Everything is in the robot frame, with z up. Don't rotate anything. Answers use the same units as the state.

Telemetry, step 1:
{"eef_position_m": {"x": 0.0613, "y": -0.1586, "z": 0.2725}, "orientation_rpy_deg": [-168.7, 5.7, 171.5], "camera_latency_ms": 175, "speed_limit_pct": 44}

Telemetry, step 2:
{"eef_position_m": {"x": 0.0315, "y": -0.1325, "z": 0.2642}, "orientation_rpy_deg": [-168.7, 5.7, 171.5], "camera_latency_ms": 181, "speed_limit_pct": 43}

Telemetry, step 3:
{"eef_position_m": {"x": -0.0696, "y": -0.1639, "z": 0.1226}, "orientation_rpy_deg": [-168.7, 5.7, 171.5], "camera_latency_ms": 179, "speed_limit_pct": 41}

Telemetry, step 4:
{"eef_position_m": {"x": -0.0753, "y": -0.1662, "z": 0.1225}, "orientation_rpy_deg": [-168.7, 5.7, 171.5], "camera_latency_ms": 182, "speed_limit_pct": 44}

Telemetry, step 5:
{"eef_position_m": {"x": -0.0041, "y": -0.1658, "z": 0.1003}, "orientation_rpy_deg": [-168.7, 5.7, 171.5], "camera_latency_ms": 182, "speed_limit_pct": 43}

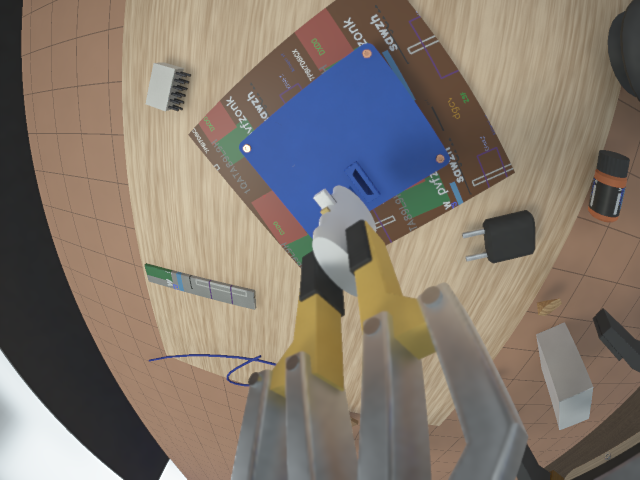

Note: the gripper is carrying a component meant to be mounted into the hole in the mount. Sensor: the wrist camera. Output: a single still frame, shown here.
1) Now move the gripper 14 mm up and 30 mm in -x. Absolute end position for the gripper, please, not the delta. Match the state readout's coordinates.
{"x": -0.0341, "y": -0.1658, "z": 0.1143}
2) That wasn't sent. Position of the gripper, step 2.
{"x": 0.0315, "y": -0.1325, "z": 0.2642}
